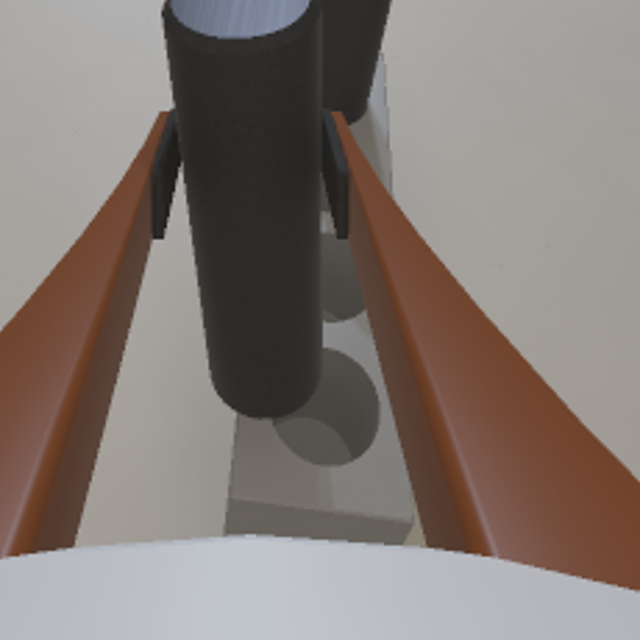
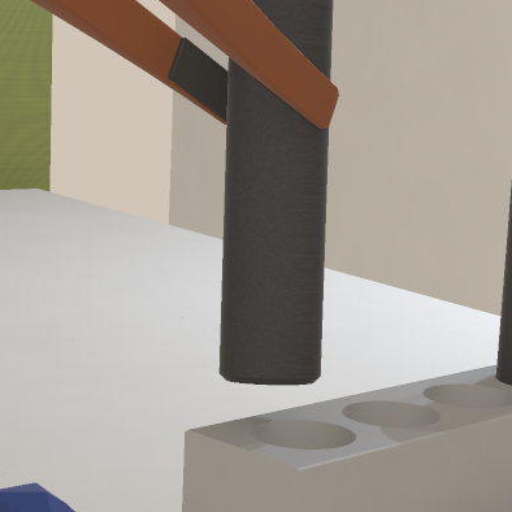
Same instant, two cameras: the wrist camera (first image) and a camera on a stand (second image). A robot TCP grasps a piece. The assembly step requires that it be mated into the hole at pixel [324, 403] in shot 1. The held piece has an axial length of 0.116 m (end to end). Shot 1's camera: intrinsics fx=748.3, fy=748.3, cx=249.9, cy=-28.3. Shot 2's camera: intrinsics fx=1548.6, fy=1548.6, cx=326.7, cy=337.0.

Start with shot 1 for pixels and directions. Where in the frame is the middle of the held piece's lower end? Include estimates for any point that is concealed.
[265, 366]

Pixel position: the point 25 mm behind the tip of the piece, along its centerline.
[261, 306]

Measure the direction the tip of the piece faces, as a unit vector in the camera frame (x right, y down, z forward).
[0.05, 0.86, 0.51]

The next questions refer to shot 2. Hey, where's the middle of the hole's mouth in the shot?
[303, 434]

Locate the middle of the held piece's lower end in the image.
[269, 381]

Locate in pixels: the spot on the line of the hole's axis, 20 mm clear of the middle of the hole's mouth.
[307, 366]

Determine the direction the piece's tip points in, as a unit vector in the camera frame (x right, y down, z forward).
[-0.03, 1.00, 0.06]

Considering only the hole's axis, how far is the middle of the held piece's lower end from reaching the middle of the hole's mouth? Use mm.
11.7 mm

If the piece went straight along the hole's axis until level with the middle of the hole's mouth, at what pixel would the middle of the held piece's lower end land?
[267, 419]

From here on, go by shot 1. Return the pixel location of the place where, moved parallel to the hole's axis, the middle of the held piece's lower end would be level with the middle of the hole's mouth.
[262, 386]

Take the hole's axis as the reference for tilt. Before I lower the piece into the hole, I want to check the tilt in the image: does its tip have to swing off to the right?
No

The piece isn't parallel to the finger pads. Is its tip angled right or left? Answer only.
right

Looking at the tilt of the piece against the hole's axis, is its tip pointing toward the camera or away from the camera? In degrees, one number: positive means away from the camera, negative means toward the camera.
-4.5

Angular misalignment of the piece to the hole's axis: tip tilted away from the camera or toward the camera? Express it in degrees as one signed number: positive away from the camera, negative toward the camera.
-4.5
